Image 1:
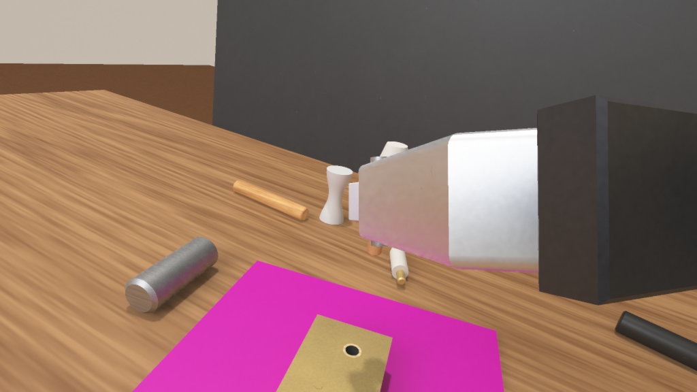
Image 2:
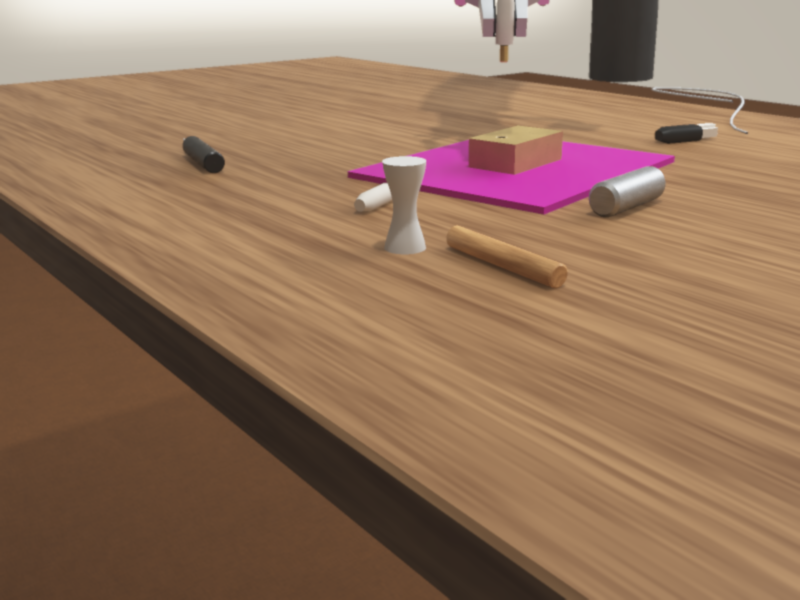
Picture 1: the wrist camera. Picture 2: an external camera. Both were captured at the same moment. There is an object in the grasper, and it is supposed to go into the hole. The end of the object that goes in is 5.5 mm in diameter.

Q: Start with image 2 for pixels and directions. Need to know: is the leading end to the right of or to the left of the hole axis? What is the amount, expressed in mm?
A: 0.0 mm
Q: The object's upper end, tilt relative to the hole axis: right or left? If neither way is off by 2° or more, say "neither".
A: neither
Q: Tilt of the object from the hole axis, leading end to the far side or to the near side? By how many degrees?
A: Far side, 0.2°
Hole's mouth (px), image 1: [352, 350]
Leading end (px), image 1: [373, 253]
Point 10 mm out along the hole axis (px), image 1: [356, 331]
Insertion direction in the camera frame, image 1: [-0.17, 0.91, 0.38]
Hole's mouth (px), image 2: [501, 137]
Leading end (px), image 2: [503, 62]
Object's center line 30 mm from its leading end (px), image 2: [505, 12]
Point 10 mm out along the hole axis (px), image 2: [502, 121]
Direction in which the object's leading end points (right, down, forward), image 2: [0.01, 0.93, 0.36]
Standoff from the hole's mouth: 47.1 mm
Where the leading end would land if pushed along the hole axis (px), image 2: [501, 137]
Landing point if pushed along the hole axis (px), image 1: [352, 350]
